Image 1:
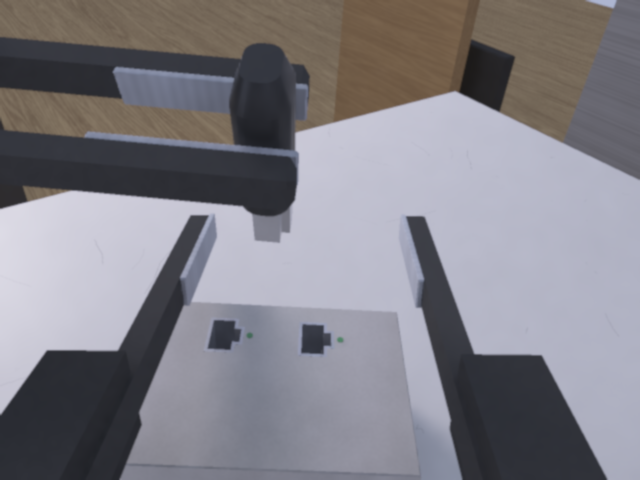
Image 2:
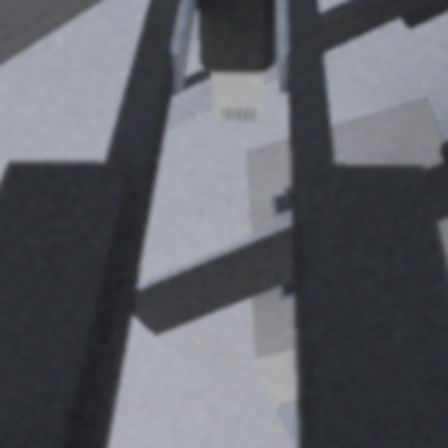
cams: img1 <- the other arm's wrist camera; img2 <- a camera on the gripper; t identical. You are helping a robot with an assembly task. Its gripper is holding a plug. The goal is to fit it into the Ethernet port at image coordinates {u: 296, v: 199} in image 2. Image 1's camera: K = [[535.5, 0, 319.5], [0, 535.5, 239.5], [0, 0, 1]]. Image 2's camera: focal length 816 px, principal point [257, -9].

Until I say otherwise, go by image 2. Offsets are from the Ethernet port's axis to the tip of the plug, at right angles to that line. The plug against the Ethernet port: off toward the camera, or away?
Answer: toward the camera
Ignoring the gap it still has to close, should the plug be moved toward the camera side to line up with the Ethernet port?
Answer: No
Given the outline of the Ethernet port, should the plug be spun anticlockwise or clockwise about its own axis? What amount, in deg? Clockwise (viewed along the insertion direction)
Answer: anticlockwise, 3°
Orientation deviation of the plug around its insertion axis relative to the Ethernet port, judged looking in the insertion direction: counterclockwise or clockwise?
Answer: clockwise
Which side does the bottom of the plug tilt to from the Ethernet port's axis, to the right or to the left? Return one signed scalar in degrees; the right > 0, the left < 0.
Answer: -18
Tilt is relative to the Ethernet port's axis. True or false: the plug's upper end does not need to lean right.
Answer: true
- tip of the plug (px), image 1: [270, 223]
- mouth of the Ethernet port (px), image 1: [312, 338]
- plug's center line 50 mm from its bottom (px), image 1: [262, 69]
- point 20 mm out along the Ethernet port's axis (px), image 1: [316, 291]
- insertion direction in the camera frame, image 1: [-0.06, 0.79, 0.61]
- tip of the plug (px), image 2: [238, 113]
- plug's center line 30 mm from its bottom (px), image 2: [237, 1]
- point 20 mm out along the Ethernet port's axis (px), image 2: [272, 144]
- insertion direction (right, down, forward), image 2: [0.33, 0.83, 0.45]
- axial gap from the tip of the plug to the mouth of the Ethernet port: 42 mm
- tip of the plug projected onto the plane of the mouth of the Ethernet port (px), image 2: [293, 237]
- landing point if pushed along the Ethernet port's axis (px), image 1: [269, 332]
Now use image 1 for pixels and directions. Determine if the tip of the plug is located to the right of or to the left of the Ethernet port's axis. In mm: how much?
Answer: left, 13 mm
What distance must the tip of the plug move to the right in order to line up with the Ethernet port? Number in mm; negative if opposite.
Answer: 13
